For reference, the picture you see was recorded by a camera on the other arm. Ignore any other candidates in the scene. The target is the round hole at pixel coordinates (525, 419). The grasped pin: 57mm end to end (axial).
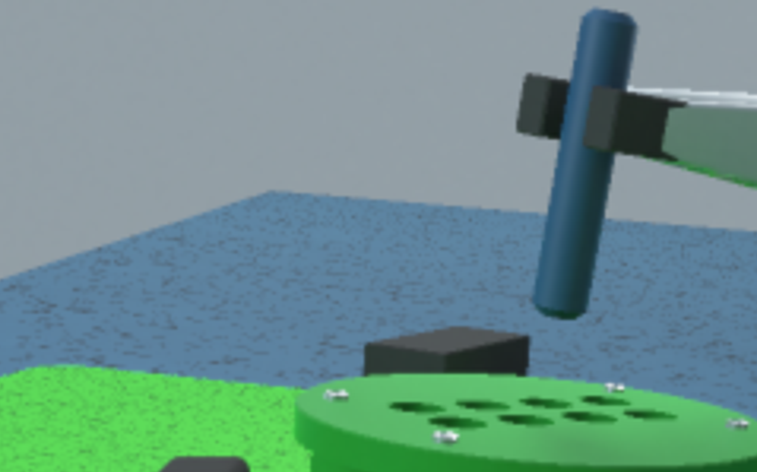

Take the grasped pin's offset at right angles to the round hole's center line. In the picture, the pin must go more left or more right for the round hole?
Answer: More left

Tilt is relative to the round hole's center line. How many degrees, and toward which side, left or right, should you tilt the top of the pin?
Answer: 5.2 degrees, left

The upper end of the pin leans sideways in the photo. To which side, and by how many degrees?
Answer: Right, 5.2°

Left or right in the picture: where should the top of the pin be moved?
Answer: Left
